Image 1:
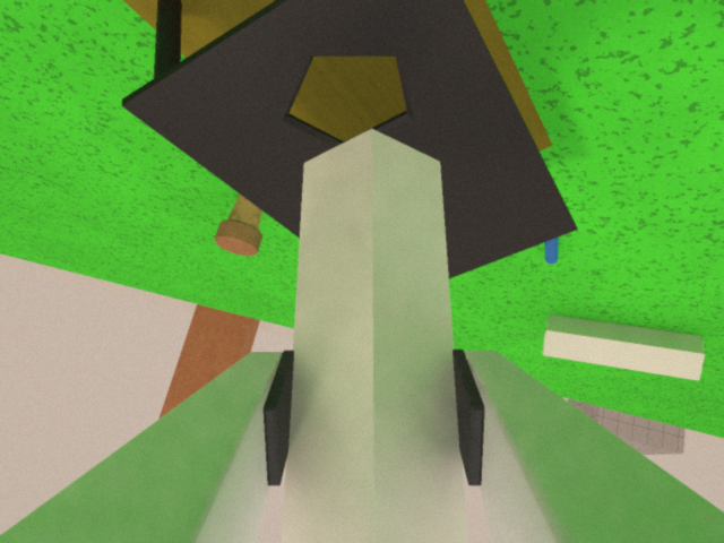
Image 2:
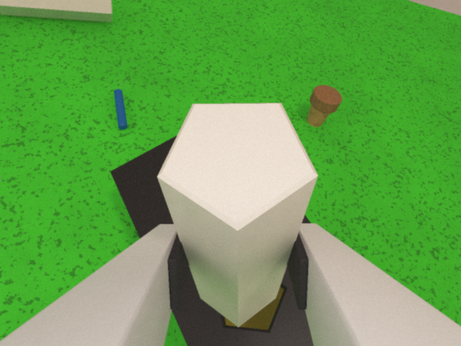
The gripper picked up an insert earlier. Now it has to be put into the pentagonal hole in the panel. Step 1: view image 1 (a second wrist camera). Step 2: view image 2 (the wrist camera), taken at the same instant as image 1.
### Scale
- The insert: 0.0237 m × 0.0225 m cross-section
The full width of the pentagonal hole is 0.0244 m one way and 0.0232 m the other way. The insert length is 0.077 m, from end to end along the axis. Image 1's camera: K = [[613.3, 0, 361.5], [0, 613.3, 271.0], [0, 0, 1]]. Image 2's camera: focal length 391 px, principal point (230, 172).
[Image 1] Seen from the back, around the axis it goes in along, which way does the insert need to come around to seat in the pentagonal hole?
Counterclockwise

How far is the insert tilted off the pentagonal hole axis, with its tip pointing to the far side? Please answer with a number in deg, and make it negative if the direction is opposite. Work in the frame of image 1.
-1

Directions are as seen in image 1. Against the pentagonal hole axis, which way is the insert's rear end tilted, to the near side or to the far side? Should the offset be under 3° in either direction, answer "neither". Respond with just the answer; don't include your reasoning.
neither

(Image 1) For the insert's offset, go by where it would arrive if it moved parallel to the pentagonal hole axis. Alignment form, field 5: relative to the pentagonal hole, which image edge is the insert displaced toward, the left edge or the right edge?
Right edge

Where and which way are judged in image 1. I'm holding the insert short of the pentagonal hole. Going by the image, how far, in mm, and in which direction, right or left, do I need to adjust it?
1.6 mm, left

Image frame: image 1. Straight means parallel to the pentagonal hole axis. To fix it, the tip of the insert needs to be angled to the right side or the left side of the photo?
It needs to be angled to the left side.
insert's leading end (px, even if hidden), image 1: (372, 173)
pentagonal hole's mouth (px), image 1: (350, 103)
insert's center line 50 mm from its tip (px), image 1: (373, 456)
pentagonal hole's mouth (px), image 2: (249, 296)
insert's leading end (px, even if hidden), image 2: (238, 286)
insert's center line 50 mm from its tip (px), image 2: (237, 224)
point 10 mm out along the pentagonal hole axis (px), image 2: (246, 290)
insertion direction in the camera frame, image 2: [0.16, 0.48, 0.86]
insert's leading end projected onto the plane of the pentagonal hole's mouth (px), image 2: (245, 298)
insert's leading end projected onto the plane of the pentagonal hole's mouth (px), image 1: (358, 100)
